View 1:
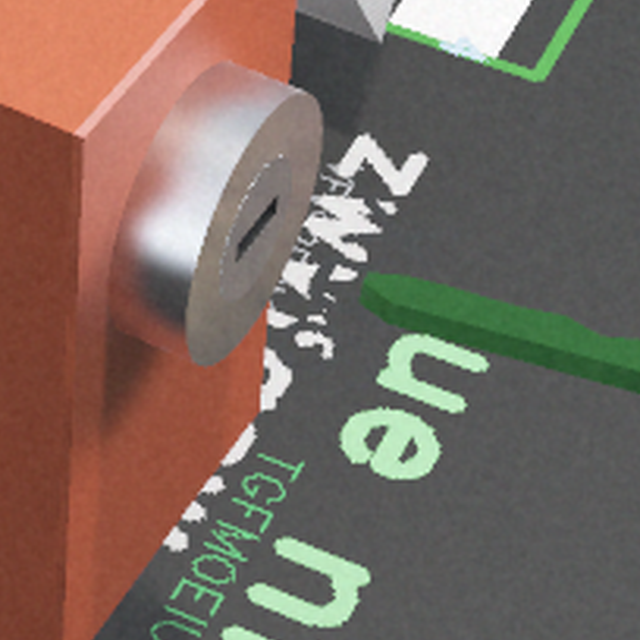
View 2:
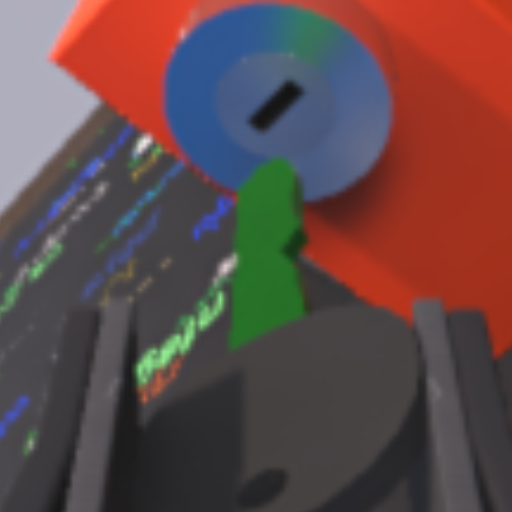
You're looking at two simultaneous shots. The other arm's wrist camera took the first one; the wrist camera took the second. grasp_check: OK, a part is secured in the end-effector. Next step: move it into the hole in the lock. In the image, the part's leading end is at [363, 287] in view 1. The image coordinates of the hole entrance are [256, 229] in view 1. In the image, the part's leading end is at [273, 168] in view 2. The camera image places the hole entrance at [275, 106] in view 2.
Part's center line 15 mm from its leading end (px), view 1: [540, 336]
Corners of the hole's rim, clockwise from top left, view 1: [277, 193], [275, 213], [234, 265], [236, 245]
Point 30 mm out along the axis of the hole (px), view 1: [587, 368]
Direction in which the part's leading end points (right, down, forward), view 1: [-0.95, -0.23, 0.23]
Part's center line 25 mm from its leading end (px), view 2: [273, 296]
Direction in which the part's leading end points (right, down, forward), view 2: [0.00, -0.32, 0.95]
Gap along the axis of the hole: 10.1 mm
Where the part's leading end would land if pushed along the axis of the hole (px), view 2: [287, 114]
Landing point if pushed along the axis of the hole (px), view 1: [255, 242]

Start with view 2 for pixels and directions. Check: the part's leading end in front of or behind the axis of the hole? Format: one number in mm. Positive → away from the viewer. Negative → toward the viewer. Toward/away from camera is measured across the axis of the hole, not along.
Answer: 0.6

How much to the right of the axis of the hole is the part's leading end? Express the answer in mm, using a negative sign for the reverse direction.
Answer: 1.4

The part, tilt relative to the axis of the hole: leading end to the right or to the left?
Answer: Left

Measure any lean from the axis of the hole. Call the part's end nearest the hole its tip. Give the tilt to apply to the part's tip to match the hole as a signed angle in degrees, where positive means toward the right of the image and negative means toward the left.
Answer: +6.3°

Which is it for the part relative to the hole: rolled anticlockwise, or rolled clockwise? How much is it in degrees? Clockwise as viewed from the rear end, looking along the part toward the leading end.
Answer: 20.4° clockwise

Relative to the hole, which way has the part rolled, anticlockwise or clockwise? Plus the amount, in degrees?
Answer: 20.4° clockwise

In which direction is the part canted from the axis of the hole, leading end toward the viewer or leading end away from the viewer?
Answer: Away

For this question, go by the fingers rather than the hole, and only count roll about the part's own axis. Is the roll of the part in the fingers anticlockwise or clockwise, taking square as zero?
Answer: Anticlockwise

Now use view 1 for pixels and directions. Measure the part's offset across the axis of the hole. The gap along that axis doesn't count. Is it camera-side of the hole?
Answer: No.
